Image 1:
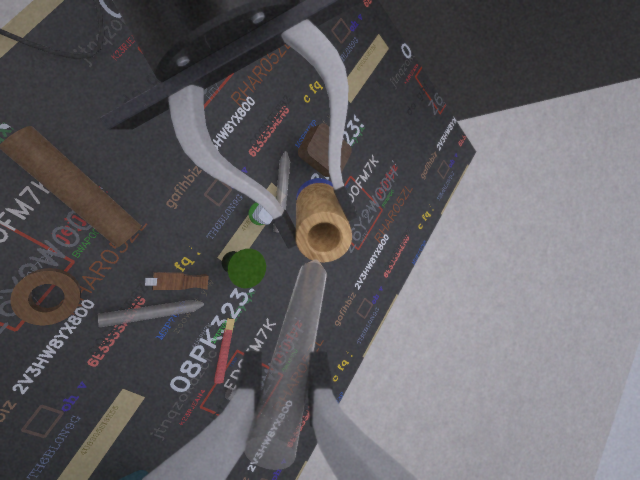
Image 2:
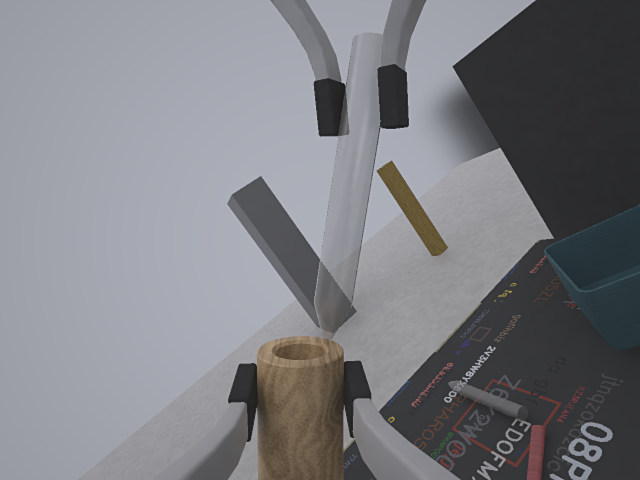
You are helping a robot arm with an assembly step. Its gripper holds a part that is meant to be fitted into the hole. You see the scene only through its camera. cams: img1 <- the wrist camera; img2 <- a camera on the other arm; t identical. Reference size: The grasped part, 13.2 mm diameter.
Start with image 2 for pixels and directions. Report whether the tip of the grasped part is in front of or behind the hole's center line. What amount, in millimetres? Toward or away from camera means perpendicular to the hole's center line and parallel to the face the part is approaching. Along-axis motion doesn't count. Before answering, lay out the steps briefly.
Image 2: tip at (327, 337), hole at (300, 349)
Image 1: tip at (315, 262), hole at (324, 238)
Let g be the gap along the axis, d the offset away from image 2's camera, and s the offset to the right in image 2
s ≈ 9.1 mm
In image 2 it looks 3.7 mm out along the axis: 0.94 g + 0.33 d - 0.01 s = 3.7
In image 1 it looks 11.3 mm out along the axis: 0.46 g + 0.86 d + 0.23 s = 11.3
Solving: g = 0.3 mm, d = 10.5 mm
=> behind, 10.5 mm
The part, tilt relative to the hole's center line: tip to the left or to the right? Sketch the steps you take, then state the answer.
Tip at (327, 337)
50 mm back along its center line: (349, 195)
If it were straight, that would be at (327, 194)
The difference has a component of 21.3 px to the right
At about 2.94 px/mm, that's 21.3 / 2.94 = 7.2 mm
Its rear end leans asin(7.2 / 50) = 8° that way, so its tip points to the left
=> left
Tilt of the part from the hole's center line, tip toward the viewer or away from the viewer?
away
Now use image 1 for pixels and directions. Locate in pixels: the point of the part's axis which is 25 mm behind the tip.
(309, 290)
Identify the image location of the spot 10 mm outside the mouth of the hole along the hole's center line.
(325, 248)
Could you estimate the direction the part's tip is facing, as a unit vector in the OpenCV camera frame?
[0.11, -0.43, 0.89]
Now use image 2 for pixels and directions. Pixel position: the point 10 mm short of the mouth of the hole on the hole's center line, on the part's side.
(300, 318)
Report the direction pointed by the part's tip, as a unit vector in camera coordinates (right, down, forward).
[-0.14, 0.98, 0.12]
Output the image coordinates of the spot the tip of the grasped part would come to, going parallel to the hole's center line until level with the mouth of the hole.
(327, 338)
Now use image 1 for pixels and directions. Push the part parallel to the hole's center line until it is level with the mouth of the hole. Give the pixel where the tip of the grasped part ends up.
(315, 261)
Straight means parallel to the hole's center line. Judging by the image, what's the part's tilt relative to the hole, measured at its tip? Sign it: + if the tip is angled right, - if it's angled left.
9°
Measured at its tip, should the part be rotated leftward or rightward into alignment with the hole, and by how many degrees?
Leftward, 9°
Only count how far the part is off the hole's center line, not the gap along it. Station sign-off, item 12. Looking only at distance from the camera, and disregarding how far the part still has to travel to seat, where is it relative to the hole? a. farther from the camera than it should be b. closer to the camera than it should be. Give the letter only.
a
